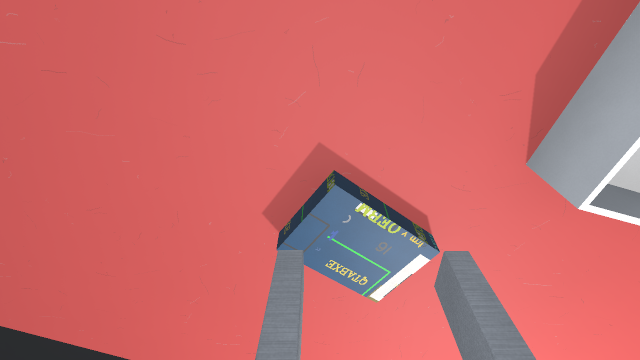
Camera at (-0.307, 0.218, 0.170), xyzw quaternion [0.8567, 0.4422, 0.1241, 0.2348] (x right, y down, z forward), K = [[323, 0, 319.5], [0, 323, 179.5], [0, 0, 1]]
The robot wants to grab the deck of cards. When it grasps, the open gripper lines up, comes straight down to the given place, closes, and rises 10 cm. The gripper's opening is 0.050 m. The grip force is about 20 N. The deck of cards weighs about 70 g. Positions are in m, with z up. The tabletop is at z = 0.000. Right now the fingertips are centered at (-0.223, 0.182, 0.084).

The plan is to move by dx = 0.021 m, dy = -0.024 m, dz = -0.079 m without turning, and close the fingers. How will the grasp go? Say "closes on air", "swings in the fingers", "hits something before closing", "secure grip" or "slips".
hits something before closing

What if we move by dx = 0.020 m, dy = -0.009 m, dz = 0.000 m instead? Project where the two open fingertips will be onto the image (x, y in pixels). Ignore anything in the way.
(315, 307) and (439, 308)

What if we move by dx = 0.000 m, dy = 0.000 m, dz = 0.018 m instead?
(301, 310) and (456, 311)

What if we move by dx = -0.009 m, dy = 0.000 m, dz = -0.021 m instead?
(293, 217) and (413, 218)

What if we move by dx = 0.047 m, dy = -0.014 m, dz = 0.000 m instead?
(342, 344) and (454, 344)

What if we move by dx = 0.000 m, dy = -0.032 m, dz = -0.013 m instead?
(246, 276) and (361, 277)

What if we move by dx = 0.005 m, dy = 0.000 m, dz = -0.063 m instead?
(314, 188) and (405, 188)

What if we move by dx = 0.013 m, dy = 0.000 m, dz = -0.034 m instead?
(323, 232) and (427, 232)

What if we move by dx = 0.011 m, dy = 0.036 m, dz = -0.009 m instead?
(400, 227) and (533, 229)
